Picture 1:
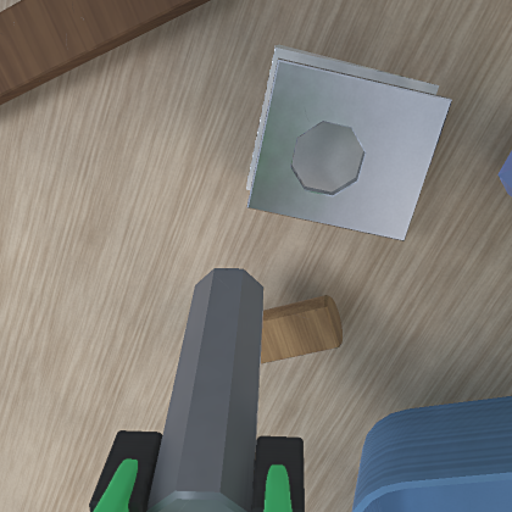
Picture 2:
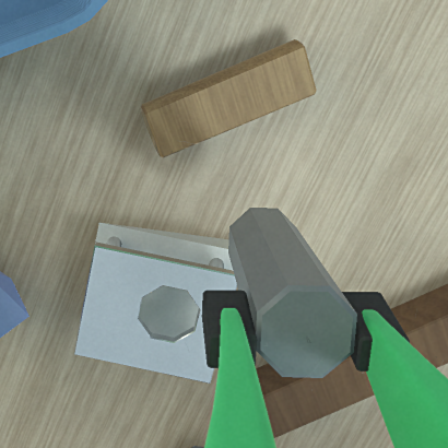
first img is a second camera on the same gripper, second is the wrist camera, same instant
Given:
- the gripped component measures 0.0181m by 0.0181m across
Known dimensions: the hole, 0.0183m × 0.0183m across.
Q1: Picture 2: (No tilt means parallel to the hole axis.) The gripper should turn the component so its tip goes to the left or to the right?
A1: So the tip goes to the right.

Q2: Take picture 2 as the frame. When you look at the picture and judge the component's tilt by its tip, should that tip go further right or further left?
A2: The tip should go further right.

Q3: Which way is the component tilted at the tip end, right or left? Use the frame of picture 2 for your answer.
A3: Left

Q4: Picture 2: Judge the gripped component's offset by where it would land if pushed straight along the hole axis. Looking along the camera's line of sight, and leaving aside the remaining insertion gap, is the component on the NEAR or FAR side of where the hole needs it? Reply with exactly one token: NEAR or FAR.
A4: NEAR

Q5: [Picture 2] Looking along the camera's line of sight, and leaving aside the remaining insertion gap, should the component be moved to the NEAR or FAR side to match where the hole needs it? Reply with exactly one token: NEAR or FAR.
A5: FAR

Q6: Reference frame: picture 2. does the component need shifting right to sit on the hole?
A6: no

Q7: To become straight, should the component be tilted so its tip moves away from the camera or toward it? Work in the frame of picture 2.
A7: It should be tilted so its tip moves toward the camera.

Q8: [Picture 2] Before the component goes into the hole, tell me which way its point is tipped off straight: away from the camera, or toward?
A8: Away

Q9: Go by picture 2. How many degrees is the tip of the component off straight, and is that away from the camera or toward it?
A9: 6°, away from the camera
